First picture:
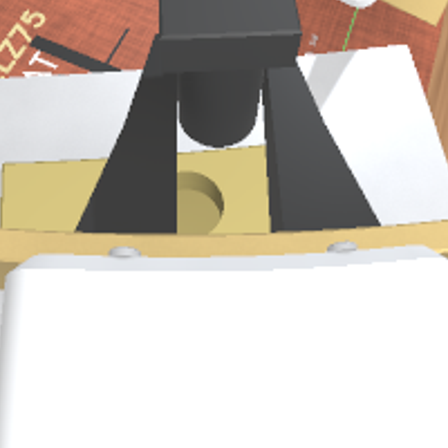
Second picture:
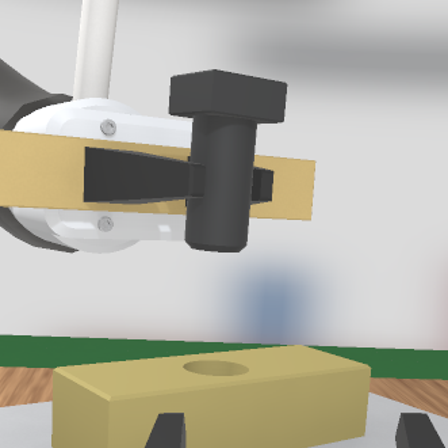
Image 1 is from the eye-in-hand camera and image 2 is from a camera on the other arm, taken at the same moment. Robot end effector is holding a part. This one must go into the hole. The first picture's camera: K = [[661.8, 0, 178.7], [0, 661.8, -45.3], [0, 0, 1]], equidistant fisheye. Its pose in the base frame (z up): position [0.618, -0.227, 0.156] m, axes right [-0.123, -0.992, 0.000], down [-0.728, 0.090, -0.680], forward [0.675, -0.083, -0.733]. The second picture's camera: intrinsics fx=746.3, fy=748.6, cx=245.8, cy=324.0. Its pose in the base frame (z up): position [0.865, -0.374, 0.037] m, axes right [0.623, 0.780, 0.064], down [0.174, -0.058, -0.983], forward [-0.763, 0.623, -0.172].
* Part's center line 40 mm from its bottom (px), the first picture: (224, 8)
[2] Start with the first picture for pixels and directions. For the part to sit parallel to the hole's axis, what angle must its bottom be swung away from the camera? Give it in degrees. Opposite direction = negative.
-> +0.9
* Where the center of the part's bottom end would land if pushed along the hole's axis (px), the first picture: (210, 180)
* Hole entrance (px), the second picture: (216, 367)
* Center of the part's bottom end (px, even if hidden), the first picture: (217, 116)
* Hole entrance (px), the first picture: (186, 204)
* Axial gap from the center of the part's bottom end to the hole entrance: 37.3 mm
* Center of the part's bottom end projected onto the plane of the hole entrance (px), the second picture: (208, 375)
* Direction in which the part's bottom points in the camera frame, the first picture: [0.01, 0.69, 0.72]
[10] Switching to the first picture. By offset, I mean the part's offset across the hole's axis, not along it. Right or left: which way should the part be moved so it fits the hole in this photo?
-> left
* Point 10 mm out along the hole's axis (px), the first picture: (186, 191)
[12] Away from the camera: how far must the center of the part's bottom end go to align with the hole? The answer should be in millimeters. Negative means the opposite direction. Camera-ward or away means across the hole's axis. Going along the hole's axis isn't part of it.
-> -7.9
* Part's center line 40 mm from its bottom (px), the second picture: (226, 107)
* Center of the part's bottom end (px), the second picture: (215, 249)
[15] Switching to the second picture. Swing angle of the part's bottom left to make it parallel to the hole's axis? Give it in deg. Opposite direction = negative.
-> -1.1
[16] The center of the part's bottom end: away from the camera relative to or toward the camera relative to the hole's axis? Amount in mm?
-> Toward, 9.9 mm
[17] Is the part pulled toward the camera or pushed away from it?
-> pulled
